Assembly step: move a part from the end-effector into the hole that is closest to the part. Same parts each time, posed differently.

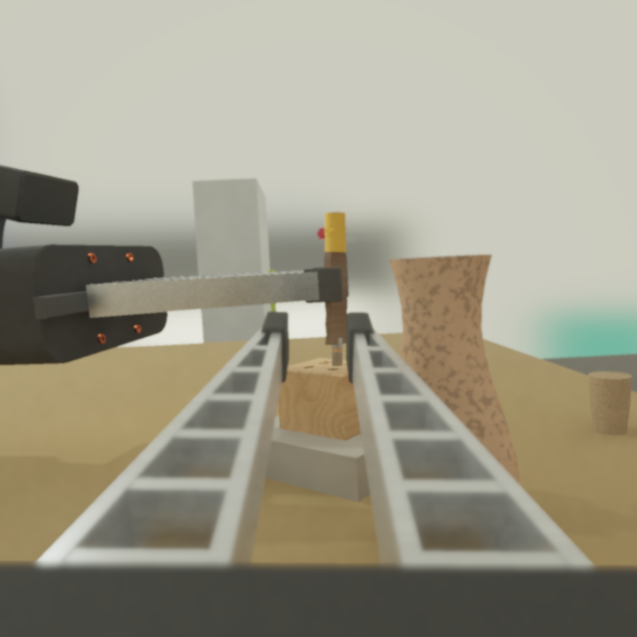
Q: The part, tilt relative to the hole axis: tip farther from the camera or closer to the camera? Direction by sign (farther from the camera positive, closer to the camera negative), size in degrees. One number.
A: -3
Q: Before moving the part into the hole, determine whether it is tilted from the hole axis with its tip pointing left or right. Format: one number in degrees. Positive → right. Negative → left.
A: -2
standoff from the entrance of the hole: 0.21 cm

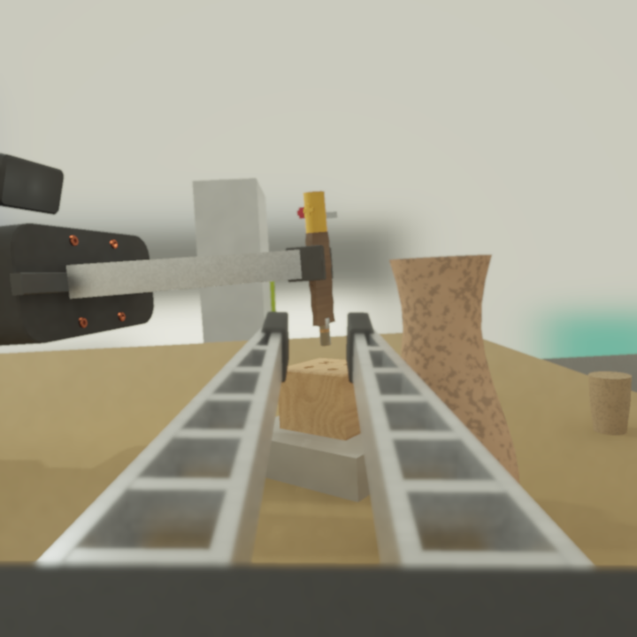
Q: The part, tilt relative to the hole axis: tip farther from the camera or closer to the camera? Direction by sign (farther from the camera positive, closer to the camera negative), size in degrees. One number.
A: 4
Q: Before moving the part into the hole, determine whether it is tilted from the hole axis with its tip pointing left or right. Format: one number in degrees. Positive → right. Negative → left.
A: 2
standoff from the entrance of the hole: 1.19 cm

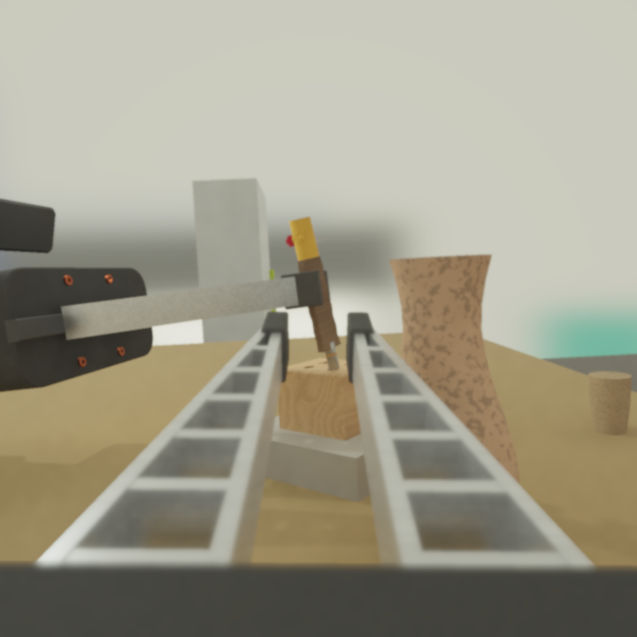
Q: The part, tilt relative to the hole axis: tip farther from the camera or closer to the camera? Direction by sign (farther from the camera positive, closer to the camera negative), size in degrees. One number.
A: 4
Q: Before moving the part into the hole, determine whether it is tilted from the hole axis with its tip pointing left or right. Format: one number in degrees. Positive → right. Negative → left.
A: 10
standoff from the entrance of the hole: 0.06 cm

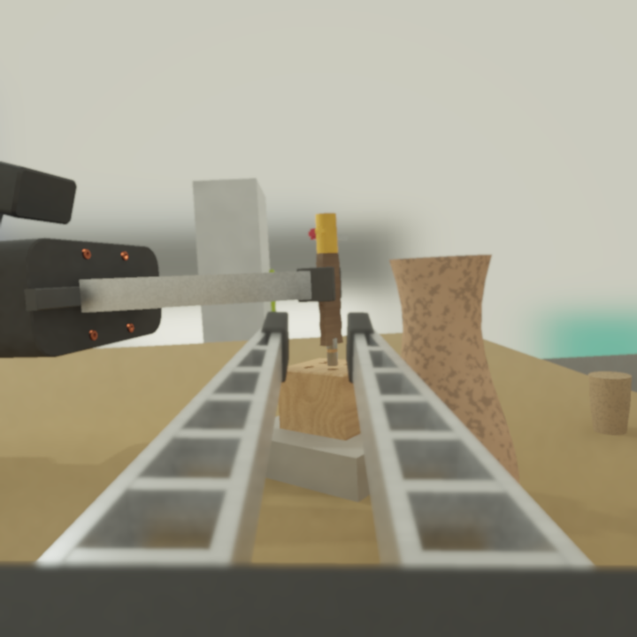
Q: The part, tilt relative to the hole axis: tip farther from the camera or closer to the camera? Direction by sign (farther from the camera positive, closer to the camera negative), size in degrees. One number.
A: 0
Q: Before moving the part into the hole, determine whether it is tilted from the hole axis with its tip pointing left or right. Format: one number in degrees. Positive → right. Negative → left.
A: 0
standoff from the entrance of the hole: 0.19 cm

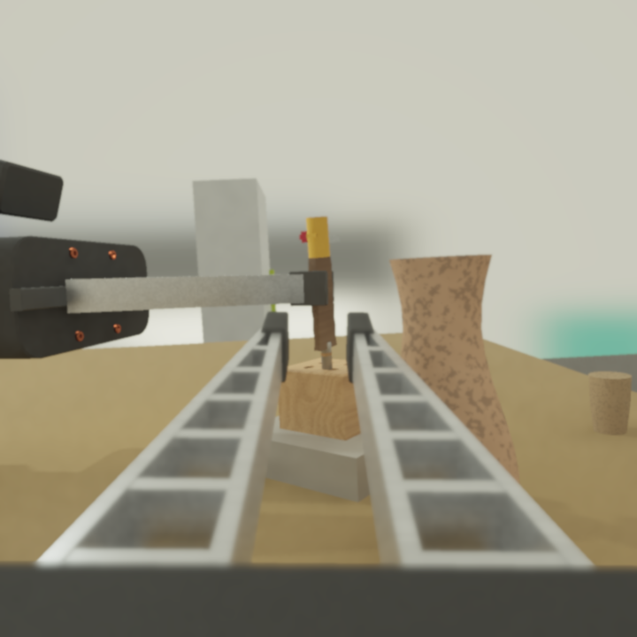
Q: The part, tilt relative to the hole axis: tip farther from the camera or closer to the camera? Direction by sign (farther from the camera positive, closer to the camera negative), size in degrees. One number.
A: 5
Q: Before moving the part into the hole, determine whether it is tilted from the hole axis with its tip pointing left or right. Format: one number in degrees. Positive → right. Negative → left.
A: 1
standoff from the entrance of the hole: 0.04 cm
